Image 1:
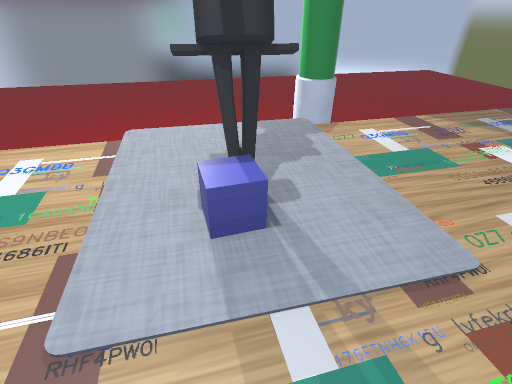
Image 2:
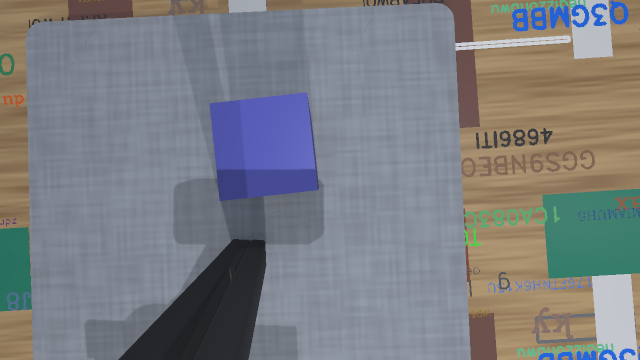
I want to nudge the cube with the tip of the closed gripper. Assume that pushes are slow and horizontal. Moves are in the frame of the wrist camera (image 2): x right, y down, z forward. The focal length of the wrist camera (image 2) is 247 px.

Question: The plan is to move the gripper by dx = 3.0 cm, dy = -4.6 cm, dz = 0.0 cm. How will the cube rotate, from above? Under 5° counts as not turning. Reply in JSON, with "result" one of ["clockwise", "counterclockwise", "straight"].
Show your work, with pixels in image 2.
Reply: The push goes from [249, 253] to [299, 175].
In image 2, it goes mostly up.
The center of mass is at [273, 152]. Projected to the push's height, it's at [278, 156].
The push's line passes right of the center of mass.
Pushing up, right of the center of mass, turns it counterclockwise.
Answer: {"result": "counterclockwise"}
